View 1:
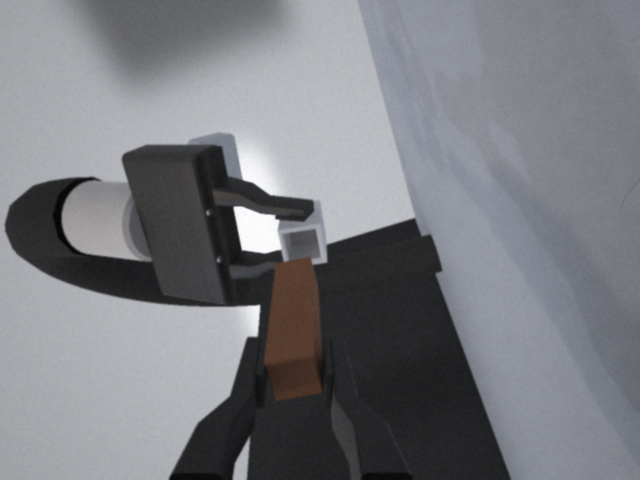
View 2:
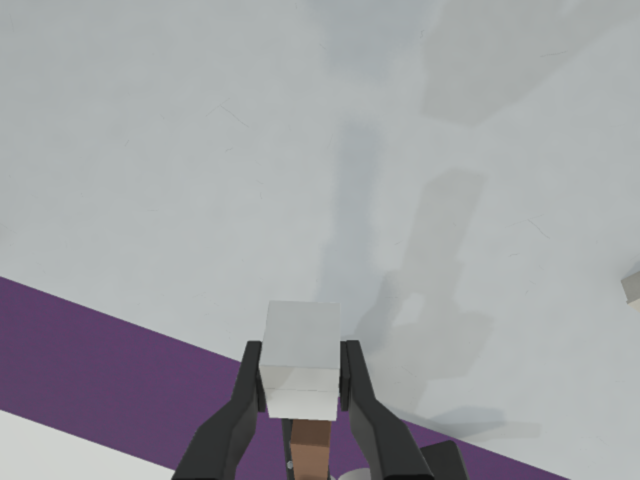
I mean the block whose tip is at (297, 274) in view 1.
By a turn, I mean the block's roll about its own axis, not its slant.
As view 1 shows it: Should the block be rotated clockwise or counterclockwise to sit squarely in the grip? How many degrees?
clockwise, 14.2 deg

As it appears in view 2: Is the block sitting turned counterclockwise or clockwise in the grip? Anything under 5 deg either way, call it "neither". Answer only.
clockwise

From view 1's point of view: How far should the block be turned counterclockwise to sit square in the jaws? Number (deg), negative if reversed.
-14.2

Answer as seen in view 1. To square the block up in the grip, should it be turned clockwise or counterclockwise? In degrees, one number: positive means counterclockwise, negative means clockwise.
-14.2
